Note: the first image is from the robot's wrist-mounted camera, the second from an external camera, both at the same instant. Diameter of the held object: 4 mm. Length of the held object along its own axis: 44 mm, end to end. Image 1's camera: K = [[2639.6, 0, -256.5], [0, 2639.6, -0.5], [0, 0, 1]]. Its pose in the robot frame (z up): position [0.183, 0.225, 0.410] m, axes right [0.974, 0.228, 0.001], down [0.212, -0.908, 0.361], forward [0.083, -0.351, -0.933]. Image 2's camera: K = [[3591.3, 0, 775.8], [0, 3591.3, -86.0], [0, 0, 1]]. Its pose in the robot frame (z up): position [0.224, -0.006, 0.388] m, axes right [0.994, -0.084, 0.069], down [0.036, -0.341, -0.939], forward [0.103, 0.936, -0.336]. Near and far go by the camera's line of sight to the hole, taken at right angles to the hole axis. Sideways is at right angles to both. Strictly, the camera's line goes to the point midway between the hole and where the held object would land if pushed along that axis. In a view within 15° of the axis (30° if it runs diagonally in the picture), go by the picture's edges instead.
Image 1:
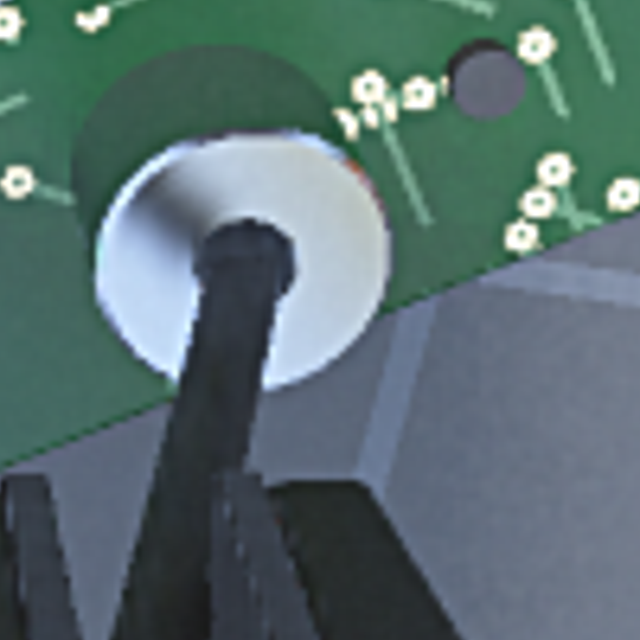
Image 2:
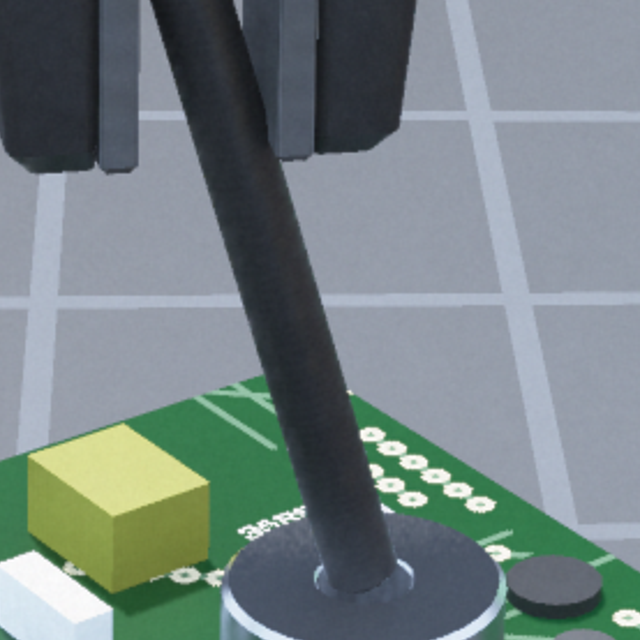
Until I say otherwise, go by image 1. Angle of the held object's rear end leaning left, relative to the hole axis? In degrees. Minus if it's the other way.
16
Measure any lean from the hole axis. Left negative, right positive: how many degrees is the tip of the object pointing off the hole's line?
16°
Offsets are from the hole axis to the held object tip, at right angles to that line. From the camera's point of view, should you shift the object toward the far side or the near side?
The near side
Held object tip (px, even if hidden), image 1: [242, 284]
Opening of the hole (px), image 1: [246, 266]
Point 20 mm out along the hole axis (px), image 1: [324, 465]
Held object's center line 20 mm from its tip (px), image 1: [194, 491]
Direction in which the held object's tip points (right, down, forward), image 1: [0.28, -0.38, 0.88]
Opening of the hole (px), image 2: [364, 578]
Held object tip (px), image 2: [364, 576]
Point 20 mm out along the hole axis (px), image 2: [375, 250]
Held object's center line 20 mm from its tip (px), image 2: [273, 275]
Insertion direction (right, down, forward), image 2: [-0.07, 0.94, 0.34]
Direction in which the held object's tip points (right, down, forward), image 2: [0.19, 0.88, 0.44]
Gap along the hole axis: 0.6 mm
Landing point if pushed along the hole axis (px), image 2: [363, 585]
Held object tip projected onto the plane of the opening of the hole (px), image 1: [241, 279]
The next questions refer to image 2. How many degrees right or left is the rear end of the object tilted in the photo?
15° left.
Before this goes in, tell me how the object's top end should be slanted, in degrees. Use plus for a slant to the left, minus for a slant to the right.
-15°
